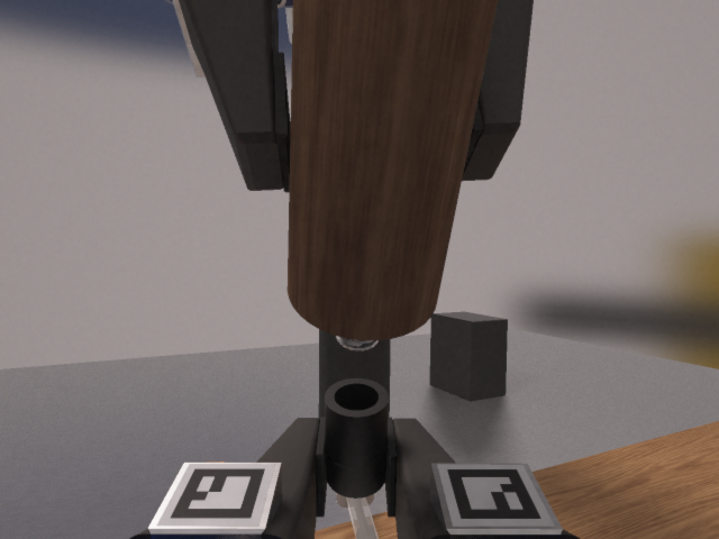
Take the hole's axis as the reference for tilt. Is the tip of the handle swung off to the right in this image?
No.

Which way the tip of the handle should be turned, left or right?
It should be turned to the right.

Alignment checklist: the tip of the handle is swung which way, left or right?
left

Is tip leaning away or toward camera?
away

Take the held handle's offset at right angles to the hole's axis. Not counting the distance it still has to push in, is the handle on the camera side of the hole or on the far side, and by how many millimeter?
On the camera side, 2.8 mm.

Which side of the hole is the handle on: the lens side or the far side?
the lens side

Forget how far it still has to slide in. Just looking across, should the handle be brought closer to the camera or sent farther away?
farther away
